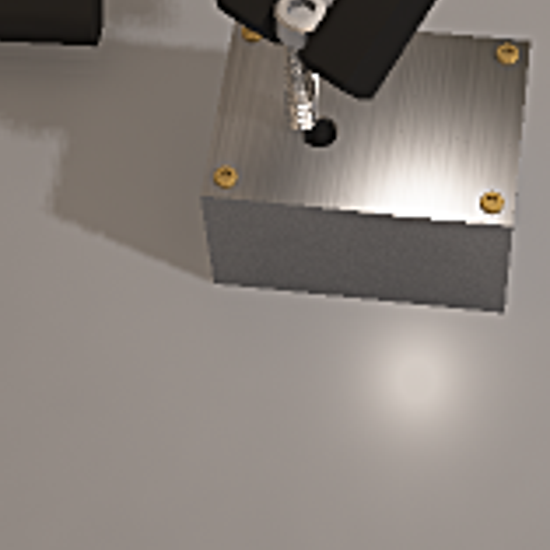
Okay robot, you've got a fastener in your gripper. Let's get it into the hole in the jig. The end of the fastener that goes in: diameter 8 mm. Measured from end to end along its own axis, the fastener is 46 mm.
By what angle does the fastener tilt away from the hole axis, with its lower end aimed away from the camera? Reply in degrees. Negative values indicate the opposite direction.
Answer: 1.4
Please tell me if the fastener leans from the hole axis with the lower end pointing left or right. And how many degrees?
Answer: left, 2.4°
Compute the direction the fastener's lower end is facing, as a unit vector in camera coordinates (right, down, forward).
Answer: [0.00, 0.52, 0.86]
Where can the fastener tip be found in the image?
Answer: (301, 118)
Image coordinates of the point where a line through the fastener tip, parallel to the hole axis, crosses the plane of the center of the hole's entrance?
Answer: (301, 125)
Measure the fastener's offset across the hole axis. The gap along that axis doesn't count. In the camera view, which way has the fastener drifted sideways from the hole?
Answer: To the left
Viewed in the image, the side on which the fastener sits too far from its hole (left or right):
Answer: Left
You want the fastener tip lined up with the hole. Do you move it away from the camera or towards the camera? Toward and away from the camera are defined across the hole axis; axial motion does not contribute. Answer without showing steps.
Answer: towards
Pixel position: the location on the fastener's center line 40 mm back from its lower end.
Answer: (301, 22)
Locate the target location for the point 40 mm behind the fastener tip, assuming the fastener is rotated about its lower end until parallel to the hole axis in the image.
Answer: (294, 20)
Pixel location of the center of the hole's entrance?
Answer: (319, 131)
